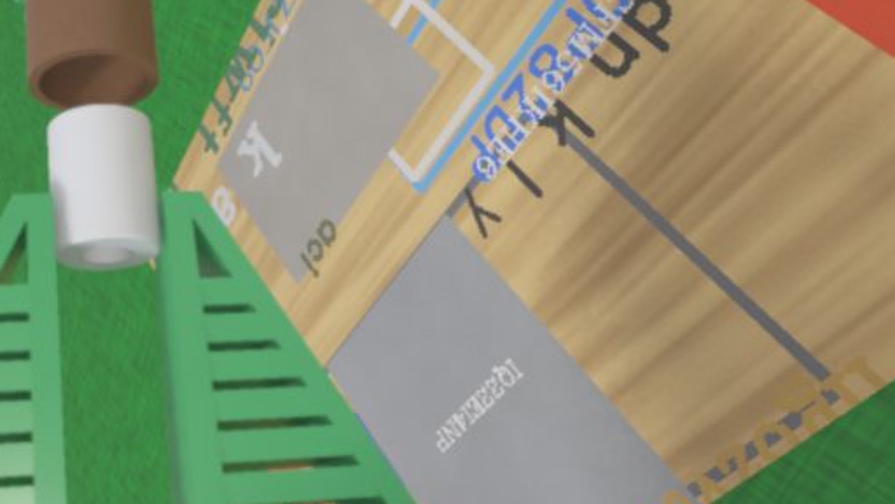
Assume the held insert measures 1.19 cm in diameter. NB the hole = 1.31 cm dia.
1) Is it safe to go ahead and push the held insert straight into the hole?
Yes. It's lined up and straight, so slide it straight in.
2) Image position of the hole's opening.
(93, 83)
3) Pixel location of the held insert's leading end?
(99, 128)
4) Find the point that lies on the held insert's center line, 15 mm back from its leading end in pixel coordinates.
(107, 252)
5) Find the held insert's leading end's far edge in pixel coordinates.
(100, 150)
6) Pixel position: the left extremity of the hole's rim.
(38, 86)
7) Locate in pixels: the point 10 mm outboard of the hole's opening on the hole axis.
(98, 160)
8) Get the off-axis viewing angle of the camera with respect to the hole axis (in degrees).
61 deg
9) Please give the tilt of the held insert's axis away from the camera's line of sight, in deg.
64 deg
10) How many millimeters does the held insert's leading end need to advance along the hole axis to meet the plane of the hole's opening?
6.2 mm
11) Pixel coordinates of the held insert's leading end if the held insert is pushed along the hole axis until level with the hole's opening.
(96, 82)
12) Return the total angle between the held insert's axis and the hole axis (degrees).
0 deg
